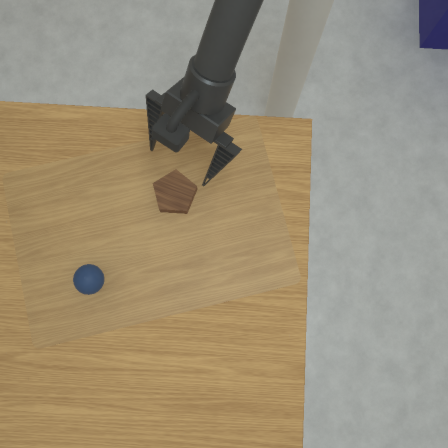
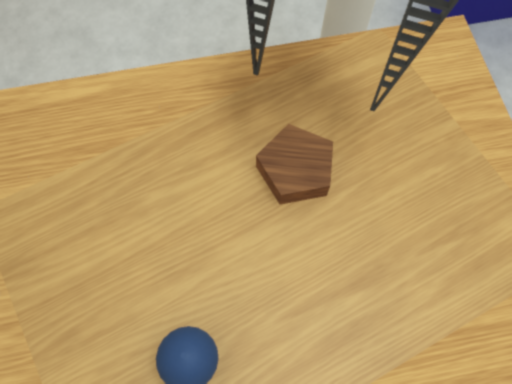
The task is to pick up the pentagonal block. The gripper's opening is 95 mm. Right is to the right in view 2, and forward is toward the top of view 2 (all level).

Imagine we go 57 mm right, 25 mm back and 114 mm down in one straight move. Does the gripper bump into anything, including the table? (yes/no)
yes
